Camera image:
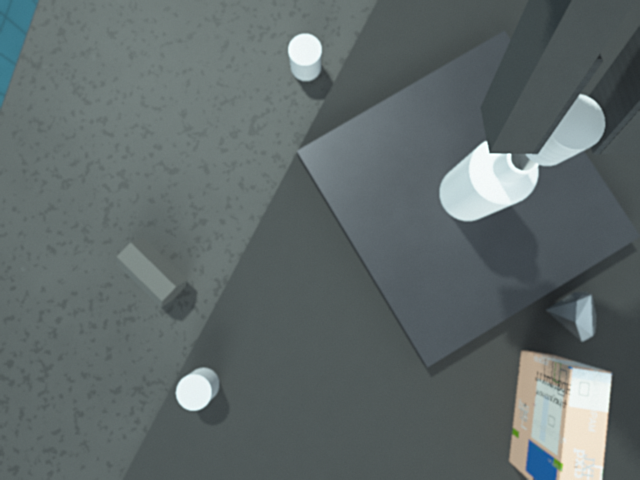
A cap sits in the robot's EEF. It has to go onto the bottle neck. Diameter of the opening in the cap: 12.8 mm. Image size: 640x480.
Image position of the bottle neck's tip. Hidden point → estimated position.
[523, 158]
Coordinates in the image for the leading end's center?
[545, 141]
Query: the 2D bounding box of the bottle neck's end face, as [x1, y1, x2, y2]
[507, 142, 539, 173]
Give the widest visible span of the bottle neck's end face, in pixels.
33 px
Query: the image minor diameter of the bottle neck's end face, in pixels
31 px
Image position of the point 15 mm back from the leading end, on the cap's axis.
[569, 126]
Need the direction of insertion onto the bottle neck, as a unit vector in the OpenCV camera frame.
[0.00, 0.09, 1.00]
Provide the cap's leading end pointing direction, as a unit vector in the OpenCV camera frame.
[0.00, 0.09, 1.00]
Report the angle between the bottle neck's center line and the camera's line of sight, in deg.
27°
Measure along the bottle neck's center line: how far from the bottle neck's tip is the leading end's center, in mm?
20.4 mm
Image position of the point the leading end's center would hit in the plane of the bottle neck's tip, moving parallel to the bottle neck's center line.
[519, 158]
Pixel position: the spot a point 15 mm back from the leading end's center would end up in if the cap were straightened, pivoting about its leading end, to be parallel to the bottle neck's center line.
[569, 126]
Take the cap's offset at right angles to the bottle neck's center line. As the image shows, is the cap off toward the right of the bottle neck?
No
